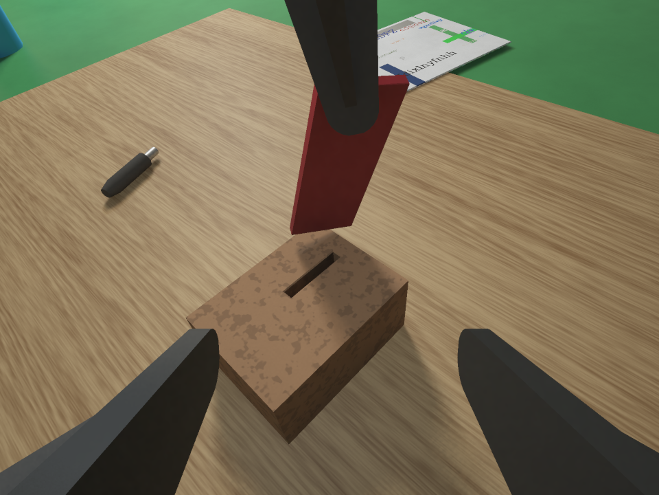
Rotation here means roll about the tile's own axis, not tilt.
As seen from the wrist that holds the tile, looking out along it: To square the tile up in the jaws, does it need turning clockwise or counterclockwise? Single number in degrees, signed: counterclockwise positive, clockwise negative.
-19

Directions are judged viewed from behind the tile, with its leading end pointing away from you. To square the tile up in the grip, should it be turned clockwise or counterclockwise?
clockwise
